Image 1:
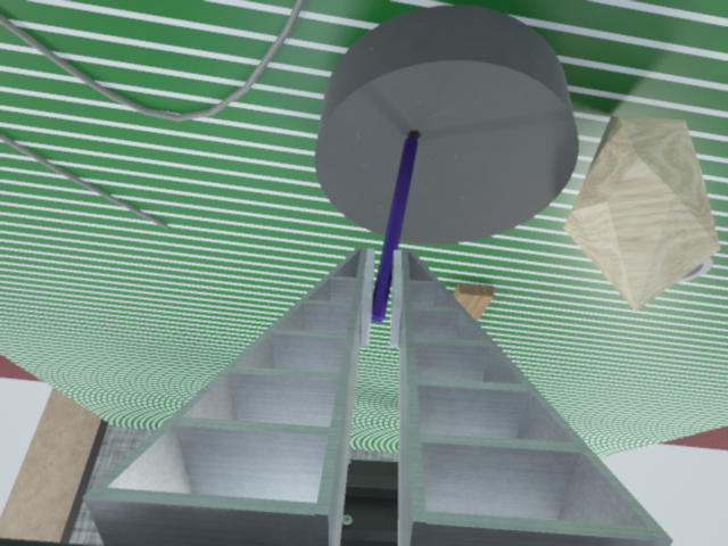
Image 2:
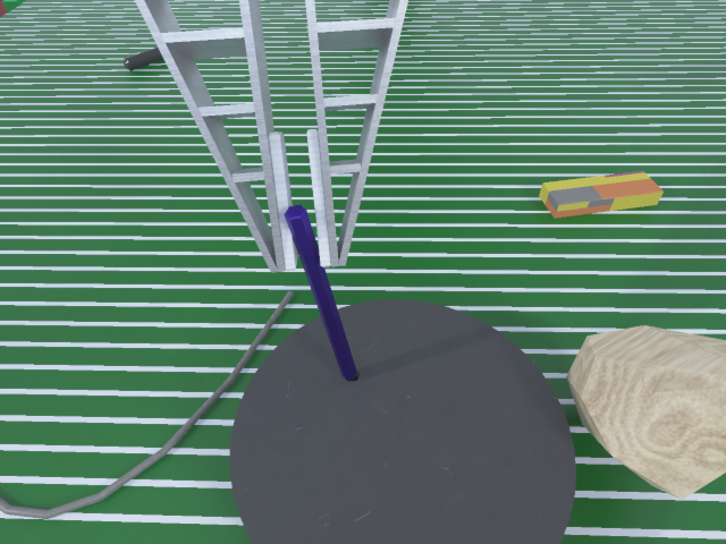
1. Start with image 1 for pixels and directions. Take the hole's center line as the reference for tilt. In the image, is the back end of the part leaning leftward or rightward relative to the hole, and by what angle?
Leftward, 7°

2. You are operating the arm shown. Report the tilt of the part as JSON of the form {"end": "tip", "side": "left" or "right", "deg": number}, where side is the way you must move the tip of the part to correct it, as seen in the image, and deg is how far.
{"end": "tip", "side": "left", "deg": 7}

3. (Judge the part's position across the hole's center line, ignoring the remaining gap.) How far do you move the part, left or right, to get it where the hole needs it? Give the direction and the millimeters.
0.8 mm right

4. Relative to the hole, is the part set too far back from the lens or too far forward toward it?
Too far back from the lens, 0.9 mm.

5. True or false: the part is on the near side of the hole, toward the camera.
False
